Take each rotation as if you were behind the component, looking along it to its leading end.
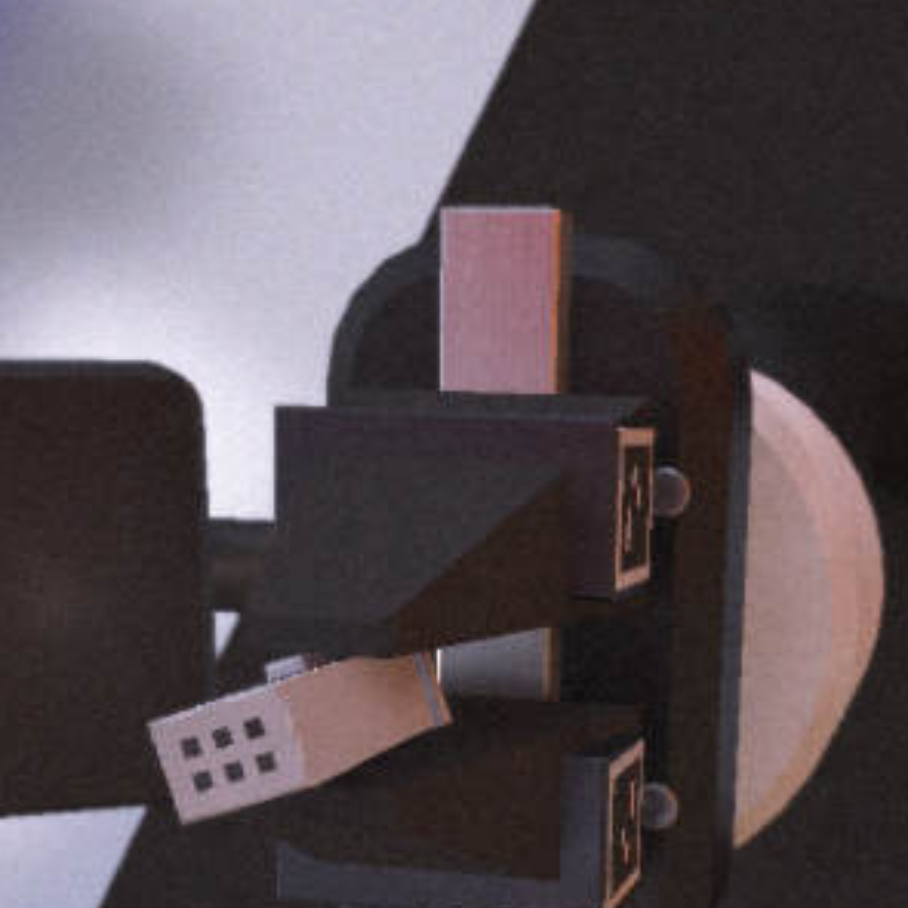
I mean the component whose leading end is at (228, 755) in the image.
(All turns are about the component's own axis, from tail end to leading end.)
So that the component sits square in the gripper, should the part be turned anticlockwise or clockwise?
Anticlockwise

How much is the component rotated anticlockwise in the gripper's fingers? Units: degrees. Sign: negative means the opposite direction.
-20
